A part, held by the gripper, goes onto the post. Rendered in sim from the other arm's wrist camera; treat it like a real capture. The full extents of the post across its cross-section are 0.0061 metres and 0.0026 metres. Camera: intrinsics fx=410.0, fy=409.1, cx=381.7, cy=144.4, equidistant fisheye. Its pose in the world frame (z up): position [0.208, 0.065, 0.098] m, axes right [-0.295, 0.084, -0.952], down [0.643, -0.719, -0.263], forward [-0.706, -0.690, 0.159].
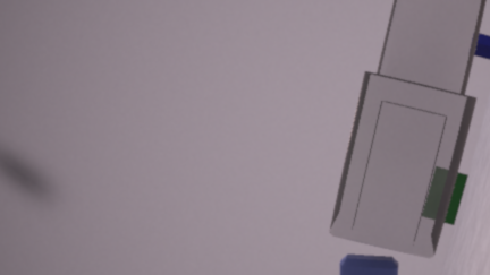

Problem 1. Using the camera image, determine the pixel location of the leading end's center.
(382, 236)
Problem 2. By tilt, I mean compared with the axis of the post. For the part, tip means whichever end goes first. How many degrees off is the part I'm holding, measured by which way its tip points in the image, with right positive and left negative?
-11°
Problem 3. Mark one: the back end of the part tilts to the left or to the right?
right
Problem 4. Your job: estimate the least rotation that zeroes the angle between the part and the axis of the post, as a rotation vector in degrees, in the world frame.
[9, 7, 1]
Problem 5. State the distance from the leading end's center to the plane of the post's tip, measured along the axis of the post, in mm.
2.1 mm
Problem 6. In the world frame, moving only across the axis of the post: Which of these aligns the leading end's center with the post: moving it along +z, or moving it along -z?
+z
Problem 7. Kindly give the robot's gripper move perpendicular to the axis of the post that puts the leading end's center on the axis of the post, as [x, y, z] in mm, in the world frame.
[0.9, 0.4, 1.1]
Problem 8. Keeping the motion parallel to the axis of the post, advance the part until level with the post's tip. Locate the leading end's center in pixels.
(382, 255)
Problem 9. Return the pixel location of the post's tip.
(369, 257)
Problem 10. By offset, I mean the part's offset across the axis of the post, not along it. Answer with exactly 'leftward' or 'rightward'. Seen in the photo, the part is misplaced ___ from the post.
rightward
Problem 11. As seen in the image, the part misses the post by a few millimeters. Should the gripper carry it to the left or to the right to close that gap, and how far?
To the left, 1.3 mm
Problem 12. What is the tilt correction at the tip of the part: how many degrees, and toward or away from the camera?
3° toward the camera
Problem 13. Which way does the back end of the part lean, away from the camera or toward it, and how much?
Toward the camera, 3 degrees.
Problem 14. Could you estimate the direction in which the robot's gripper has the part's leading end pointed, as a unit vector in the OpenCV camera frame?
[-0.23, 0.96, 0.14]
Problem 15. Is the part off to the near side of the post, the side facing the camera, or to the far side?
far
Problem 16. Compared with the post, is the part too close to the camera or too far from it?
Too far
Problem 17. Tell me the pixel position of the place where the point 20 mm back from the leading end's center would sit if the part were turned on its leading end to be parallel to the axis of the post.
(390, 41)
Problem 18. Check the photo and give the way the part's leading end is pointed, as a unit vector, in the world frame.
[0.59, -0.81, -0.02]
